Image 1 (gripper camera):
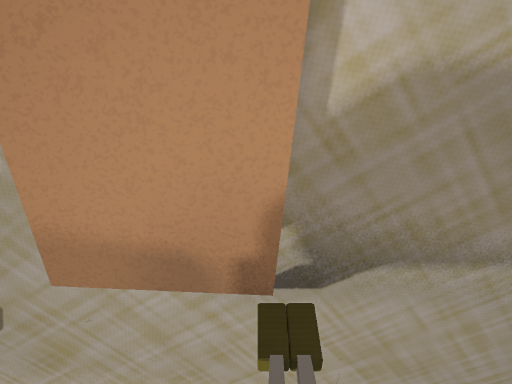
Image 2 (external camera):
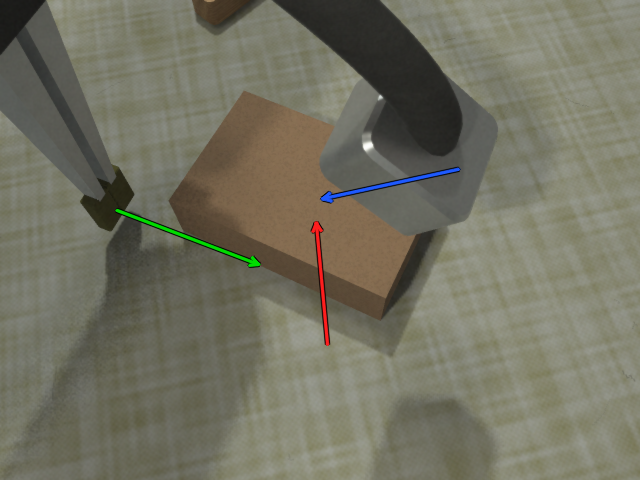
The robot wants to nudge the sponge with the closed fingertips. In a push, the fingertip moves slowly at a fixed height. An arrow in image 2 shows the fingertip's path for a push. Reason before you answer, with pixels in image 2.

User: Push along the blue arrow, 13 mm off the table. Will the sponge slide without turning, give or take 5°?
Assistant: Center of mass: [309, 201]
Path: [458, 169] to [322, 198]
The line of the push goes through the center of mass.
The fingertip meets that side 50° from head-on, so it slides along it, and the force ends up left of the center of mass.
That turns it clockwise.
Answer: No
